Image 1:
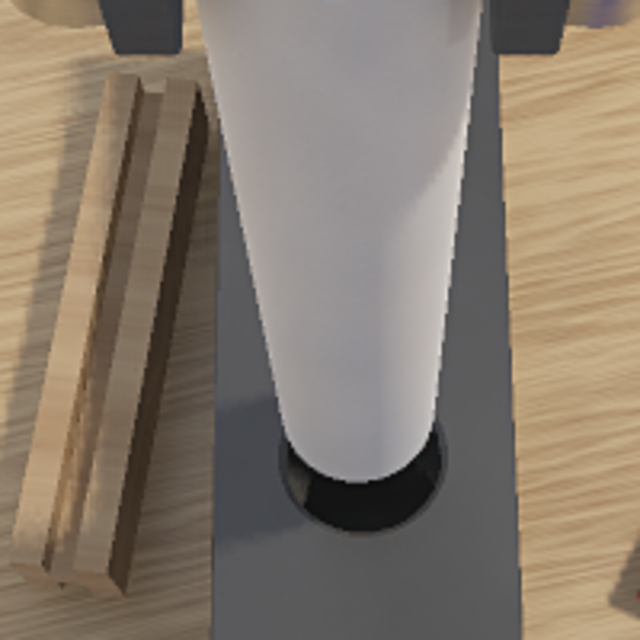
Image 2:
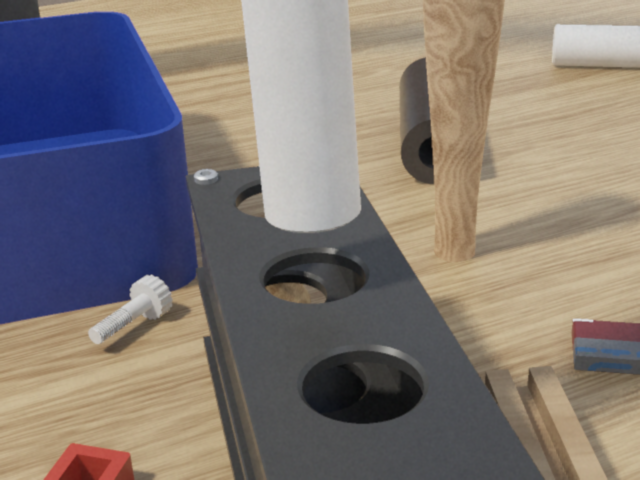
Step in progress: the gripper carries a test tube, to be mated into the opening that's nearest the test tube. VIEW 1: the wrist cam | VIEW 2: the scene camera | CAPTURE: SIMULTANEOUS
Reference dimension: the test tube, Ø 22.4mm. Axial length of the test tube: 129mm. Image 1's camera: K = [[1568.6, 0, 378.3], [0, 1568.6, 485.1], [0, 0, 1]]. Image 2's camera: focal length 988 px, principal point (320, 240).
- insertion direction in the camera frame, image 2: [0.03, 0.88, 0.48]
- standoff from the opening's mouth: 17.0 mm
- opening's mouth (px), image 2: (314, 274)
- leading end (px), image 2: (313, 214)
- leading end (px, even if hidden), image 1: (357, 409)

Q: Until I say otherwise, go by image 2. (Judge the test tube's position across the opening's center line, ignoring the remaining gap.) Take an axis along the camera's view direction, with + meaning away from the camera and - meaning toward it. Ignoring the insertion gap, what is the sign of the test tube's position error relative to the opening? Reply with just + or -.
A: -

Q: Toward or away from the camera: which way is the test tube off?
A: Toward the camera
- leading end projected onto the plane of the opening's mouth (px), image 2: (315, 276)
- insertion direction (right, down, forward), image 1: [0.03, 0.30, 0.95]

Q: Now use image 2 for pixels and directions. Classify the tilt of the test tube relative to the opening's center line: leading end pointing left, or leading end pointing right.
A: right

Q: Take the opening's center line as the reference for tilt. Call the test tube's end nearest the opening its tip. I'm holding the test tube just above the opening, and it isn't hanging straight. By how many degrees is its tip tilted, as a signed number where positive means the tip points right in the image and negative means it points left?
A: 2°

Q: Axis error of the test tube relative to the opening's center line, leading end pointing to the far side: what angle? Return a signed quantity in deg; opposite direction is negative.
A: -3
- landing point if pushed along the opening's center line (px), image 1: (362, 447)
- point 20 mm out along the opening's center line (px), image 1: (357, 411)
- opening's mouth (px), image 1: (363, 455)
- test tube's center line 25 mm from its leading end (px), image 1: (355, 354)
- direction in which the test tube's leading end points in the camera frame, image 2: [0.08, 0.90, 0.43]
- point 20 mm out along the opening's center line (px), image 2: (311, 200)

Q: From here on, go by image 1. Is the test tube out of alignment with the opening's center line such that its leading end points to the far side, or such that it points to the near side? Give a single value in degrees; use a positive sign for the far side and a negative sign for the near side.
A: 3
